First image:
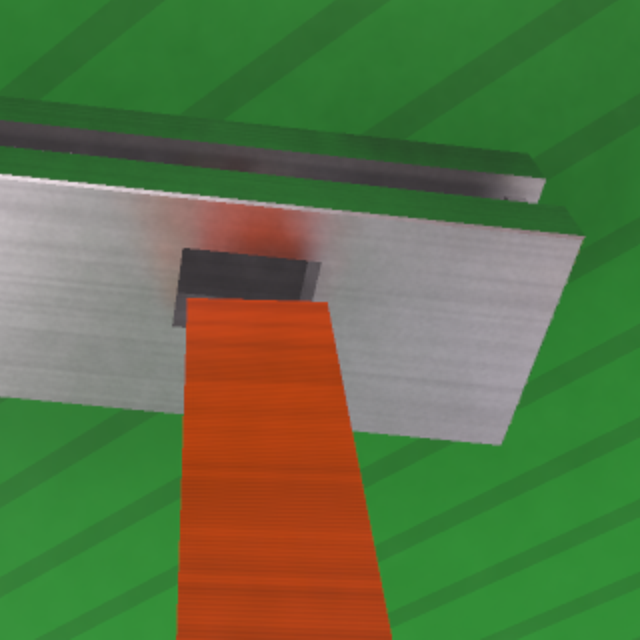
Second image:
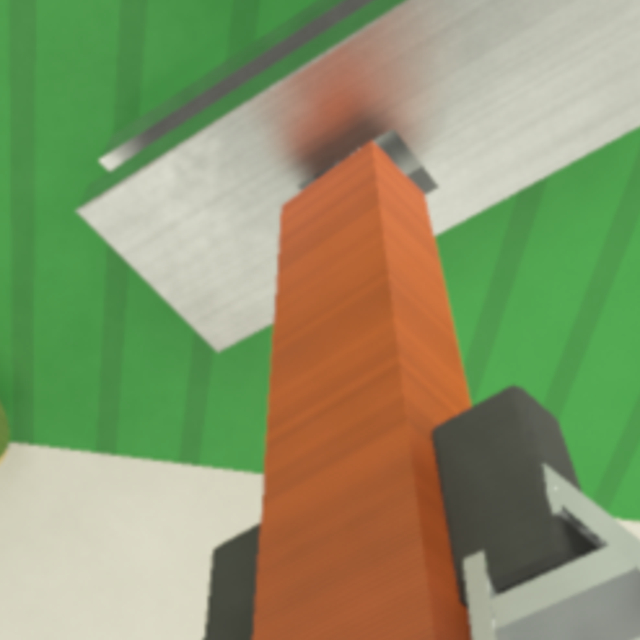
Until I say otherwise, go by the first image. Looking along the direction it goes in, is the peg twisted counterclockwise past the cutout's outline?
Yes.
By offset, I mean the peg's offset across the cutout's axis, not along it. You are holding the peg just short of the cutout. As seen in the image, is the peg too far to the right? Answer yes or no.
Yes
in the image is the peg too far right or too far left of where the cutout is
too far right
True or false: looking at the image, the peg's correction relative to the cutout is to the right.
False
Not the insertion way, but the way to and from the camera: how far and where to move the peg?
3 mm closer to the camera
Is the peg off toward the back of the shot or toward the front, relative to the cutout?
Toward the back
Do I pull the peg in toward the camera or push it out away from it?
Pull it in toward the camera, 3 mm.
